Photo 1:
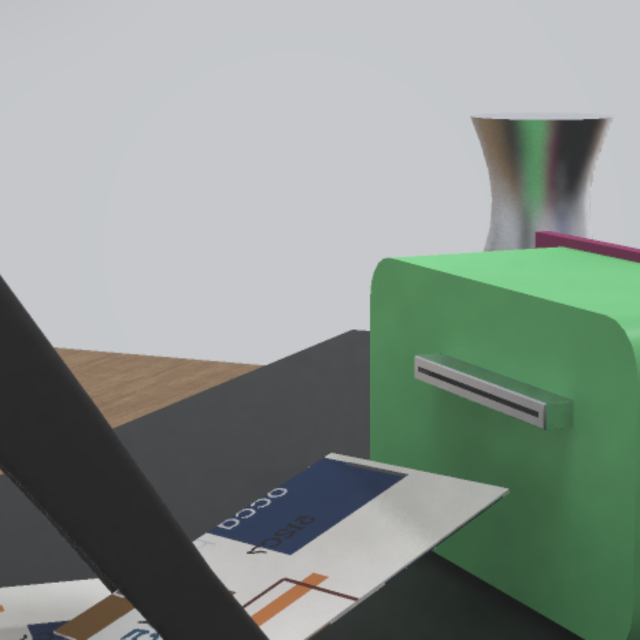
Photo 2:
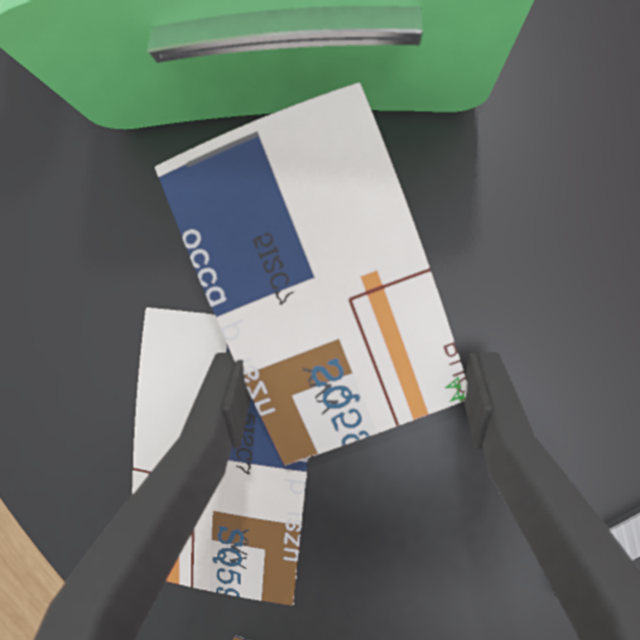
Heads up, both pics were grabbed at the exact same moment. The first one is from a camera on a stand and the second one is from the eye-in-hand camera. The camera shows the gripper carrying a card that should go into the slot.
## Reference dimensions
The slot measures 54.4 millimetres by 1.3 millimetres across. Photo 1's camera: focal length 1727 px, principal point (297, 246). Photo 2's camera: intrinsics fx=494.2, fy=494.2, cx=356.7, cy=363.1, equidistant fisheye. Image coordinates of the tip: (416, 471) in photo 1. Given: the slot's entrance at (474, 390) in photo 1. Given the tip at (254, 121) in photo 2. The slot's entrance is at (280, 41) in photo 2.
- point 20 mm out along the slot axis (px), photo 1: (394, 398)
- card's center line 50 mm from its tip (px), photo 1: (263, 576)
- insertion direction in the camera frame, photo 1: [0.92, -0.05, 0.40]
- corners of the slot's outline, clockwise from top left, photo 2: (163, 54), (406, 37), (405, 40), (165, 57)
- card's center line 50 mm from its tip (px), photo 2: (327, 308)
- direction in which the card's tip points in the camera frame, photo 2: [-0.35, -0.89, -0.28]
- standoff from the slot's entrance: 9.6 mm
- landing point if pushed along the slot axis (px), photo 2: (256, 88)
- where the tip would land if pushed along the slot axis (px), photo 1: (454, 466)

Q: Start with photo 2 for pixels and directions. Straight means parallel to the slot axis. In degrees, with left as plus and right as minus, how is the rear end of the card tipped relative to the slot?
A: -23°

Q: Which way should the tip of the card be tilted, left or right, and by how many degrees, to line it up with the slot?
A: Right, 23 degrees

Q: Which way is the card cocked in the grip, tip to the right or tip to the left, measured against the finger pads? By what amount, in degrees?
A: left, 20 degrees

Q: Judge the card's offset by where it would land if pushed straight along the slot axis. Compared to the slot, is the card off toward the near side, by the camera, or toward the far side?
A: Toward the far side, 21.2 mm.

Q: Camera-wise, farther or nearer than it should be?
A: Farther

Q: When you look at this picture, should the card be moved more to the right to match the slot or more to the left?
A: right

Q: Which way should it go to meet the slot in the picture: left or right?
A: Right

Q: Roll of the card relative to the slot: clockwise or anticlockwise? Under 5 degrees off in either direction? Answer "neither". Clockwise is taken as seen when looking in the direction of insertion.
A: neither

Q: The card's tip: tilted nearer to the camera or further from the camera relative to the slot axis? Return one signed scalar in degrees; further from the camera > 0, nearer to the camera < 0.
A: -12

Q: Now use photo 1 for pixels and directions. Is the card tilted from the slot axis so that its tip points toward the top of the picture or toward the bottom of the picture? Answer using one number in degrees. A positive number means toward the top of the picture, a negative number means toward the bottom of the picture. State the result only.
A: 21

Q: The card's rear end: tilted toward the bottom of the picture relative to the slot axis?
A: yes
